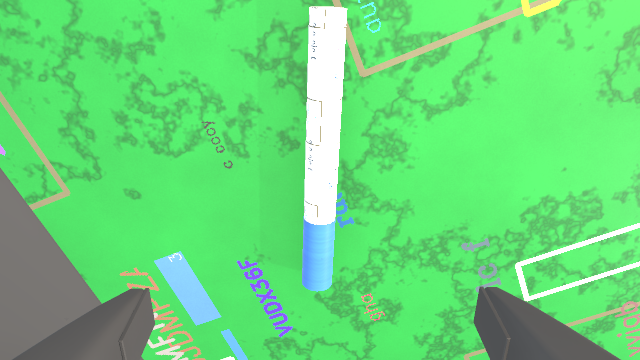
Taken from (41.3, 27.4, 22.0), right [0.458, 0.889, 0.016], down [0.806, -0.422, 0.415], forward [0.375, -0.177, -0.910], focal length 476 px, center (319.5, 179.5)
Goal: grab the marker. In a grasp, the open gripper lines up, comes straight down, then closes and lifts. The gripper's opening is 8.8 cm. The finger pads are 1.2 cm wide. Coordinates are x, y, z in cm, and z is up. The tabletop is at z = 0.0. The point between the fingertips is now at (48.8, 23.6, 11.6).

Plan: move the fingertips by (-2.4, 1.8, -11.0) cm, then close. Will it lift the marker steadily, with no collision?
Yes.

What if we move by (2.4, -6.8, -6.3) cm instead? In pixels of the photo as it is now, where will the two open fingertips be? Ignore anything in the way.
(100, 308) and (302, 307)

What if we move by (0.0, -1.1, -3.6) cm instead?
(157, 248) and (412, 248)

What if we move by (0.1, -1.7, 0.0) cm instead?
(104, 331) and (420, 329)
